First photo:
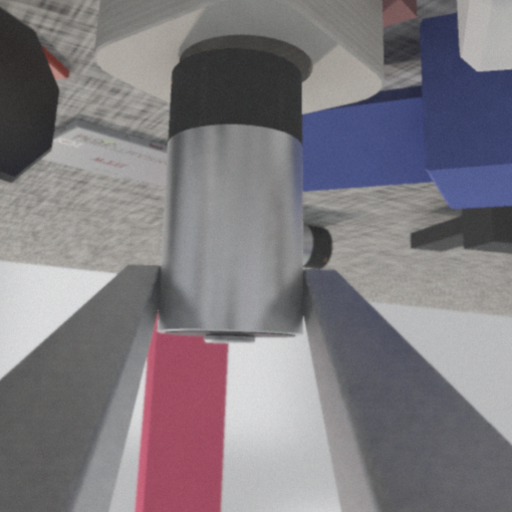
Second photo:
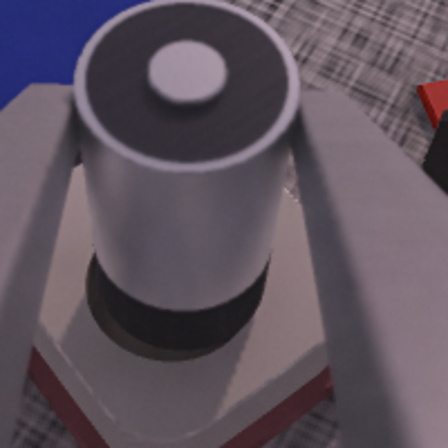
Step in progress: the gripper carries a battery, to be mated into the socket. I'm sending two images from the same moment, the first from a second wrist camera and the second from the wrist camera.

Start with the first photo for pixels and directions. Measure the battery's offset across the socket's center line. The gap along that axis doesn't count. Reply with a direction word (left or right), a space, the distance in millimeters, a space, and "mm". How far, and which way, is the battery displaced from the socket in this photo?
left 1.7 mm

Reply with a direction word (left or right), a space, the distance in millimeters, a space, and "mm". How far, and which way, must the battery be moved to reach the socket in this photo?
right 1.7 mm
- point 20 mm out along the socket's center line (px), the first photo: [241, 163]
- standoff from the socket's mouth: 0.0019 m
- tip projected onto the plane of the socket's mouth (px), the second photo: [181, 281]

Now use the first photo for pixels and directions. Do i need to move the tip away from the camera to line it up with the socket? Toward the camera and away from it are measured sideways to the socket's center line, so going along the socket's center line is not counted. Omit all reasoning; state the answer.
no

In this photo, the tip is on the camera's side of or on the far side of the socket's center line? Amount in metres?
far side, 0.0006 m
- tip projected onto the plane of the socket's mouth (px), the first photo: [237, 68]
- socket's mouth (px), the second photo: [170, 284]
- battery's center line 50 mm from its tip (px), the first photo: [230, 335]
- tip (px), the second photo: [181, 275]
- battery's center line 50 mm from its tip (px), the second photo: [187, 77]
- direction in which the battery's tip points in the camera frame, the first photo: [0.03, -0.96, 0.27]
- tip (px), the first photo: [236, 77]
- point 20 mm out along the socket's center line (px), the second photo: [173, 221]

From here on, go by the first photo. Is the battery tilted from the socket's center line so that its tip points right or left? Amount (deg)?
left, 1 degree

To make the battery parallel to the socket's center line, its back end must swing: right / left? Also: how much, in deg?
left, 1 degree
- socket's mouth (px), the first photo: [245, 67]

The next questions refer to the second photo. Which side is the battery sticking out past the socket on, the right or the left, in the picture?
right

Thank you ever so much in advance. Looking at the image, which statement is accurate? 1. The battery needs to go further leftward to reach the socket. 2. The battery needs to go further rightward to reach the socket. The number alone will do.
1
